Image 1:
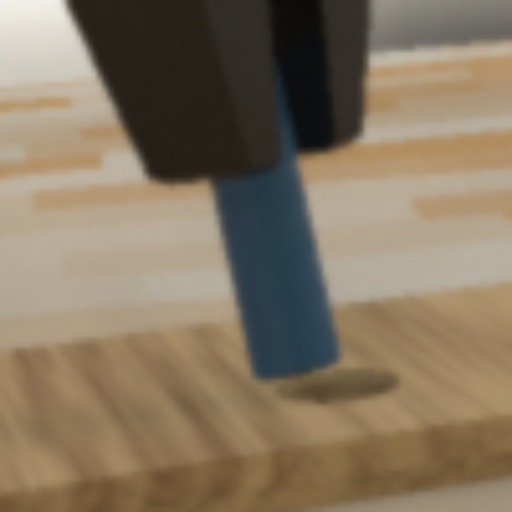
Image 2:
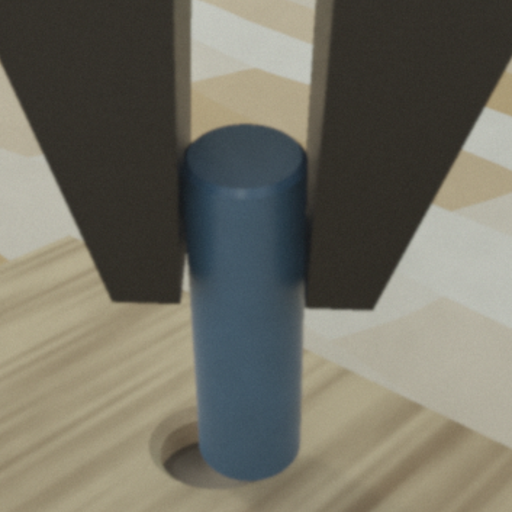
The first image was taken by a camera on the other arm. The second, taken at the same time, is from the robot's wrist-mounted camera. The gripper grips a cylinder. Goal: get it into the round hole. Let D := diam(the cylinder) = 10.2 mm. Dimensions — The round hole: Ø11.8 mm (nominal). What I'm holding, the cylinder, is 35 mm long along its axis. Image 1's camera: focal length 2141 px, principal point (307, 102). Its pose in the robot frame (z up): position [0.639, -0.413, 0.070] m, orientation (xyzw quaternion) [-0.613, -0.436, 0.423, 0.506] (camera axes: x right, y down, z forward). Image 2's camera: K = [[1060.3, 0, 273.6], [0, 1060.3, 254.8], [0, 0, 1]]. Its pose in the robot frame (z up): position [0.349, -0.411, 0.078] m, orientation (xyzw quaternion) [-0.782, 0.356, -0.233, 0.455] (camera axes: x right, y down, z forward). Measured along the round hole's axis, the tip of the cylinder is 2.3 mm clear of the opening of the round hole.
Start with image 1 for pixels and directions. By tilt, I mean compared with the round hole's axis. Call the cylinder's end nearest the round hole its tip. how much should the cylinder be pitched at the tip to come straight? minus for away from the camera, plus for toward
-9°
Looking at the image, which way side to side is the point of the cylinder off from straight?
Right
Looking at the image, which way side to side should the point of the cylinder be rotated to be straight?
Left
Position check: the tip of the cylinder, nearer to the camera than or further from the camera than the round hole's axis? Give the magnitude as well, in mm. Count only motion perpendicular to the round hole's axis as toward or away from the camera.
nearer, 1.2 mm
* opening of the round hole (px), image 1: (337, 385)
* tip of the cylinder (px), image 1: (298, 371)
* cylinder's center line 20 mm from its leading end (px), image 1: (259, 194)
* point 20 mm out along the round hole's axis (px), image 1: (323, 209)
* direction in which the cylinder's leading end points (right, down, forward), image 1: [0.22, 0.98, -0.02]
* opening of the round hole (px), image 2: (216, 444)
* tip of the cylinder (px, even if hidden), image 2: (250, 443)
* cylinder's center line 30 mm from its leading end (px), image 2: (245, 207)
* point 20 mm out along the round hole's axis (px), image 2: (219, 277)
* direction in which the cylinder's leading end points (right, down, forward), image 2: [0.00, 0.77, 0.64]
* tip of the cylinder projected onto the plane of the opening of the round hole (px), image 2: (249, 461)
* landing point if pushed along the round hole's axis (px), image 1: (299, 391)
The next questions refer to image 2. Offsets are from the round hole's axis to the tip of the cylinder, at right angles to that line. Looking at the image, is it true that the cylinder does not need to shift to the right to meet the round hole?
Yes
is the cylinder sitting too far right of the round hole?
yes
